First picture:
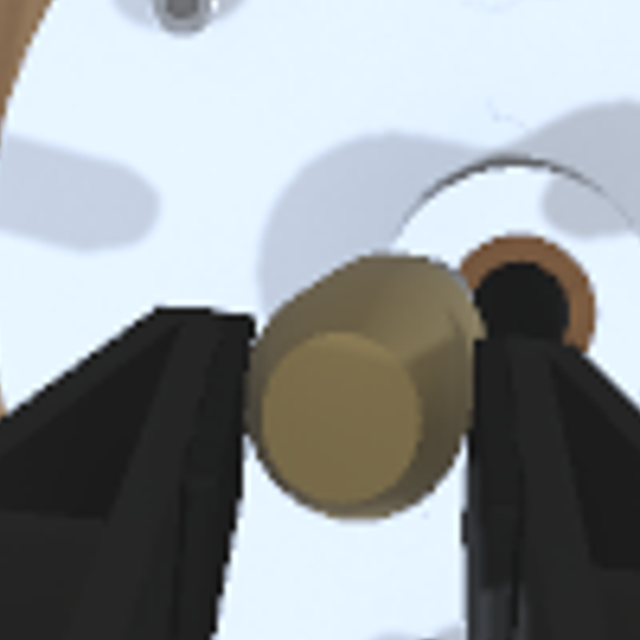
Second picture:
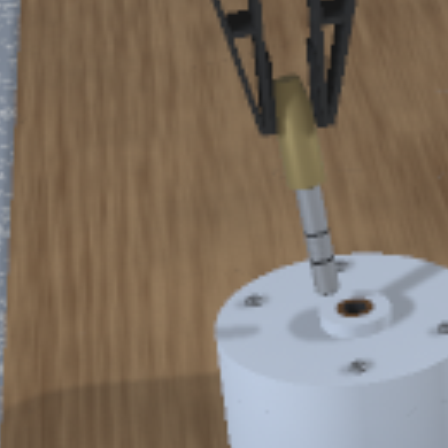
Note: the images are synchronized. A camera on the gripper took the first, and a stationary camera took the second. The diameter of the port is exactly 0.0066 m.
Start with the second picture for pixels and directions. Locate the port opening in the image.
(354, 307)
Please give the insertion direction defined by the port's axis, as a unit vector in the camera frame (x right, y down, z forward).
[0.08, 0.82, 0.56]
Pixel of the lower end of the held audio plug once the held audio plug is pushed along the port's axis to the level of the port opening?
(330, 310)
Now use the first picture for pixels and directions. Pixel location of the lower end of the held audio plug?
(425, 308)
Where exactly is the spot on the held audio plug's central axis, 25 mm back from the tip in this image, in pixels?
(397, 344)
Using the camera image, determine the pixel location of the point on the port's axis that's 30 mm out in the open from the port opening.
(547, 440)
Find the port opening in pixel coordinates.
(520, 312)
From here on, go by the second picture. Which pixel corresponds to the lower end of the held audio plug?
(328, 292)
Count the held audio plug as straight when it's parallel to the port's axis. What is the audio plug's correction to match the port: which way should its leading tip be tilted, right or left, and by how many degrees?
Left, 5.5 degrees
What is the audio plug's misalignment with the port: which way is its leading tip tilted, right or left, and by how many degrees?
Right, 5.5 degrees
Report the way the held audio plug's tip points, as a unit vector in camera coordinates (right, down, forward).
[0.18, 0.87, 0.45]
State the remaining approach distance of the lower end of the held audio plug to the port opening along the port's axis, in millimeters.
5 mm
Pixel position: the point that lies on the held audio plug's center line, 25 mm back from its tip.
(310, 201)
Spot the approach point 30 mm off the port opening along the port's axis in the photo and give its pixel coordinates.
(345, 203)
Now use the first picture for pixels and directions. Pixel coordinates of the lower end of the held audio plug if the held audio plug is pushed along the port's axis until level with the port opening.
(424, 290)
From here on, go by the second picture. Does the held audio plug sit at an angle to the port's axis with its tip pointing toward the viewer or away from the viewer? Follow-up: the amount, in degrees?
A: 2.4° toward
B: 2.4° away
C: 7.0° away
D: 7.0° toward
D
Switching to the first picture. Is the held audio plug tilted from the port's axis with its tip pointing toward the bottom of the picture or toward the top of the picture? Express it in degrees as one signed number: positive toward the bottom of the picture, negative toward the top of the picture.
8.0
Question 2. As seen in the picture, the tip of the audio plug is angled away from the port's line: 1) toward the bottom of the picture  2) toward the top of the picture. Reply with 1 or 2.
1
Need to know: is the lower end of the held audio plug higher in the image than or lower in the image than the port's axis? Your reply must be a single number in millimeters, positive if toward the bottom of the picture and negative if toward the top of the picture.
-1
